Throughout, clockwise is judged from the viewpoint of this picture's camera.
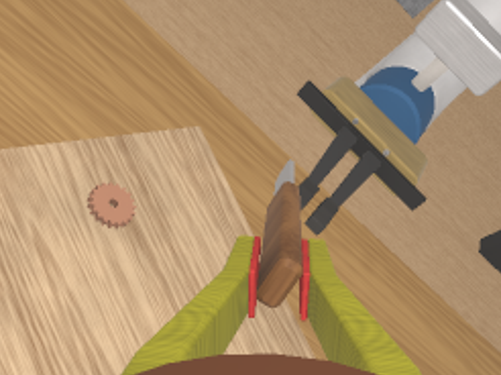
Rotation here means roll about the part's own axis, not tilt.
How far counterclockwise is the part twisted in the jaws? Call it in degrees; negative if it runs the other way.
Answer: -29
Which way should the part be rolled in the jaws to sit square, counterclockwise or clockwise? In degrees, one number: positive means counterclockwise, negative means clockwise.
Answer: 29
